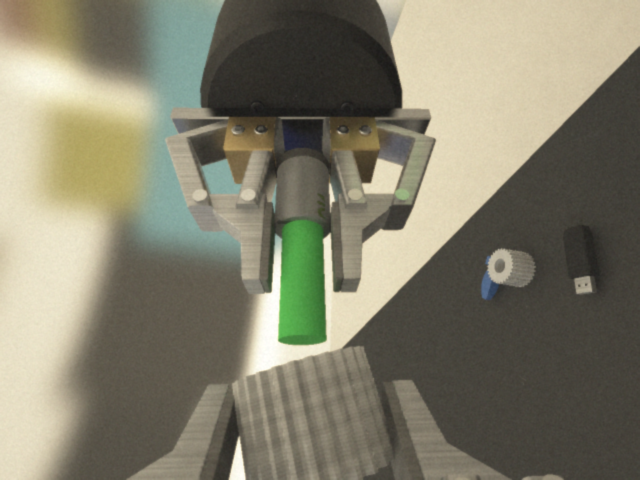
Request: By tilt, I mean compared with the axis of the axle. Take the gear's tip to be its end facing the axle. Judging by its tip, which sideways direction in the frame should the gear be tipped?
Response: Right
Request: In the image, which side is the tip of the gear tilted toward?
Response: Left
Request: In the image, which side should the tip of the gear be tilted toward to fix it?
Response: Right
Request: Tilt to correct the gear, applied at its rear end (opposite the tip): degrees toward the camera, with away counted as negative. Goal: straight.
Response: 2.8°
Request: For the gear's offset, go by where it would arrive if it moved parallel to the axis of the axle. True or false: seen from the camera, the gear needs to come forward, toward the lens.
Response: False
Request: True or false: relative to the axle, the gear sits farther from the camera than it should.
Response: False
